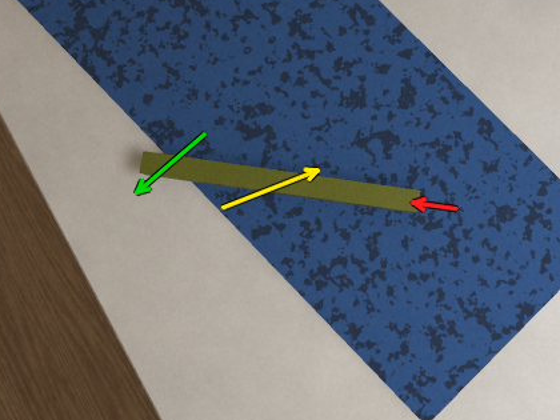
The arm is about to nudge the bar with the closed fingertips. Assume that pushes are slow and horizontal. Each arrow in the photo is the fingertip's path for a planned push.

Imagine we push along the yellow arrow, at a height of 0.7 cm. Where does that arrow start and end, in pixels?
From (223, 207) to (317, 170)

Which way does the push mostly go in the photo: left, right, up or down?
right

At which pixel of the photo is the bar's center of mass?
(280, 182)

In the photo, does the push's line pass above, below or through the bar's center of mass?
Through it

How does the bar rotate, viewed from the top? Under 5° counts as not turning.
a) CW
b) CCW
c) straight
c
